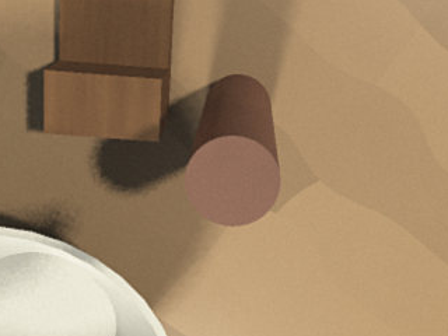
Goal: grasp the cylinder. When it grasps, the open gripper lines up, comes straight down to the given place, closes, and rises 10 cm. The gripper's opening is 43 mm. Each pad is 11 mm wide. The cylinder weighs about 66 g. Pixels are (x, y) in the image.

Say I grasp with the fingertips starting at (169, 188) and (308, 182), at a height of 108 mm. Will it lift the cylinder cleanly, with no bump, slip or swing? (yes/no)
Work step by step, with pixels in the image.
Way in: clear.
Between the pads: nothing. They close 4 mm short of it.
Answer: no
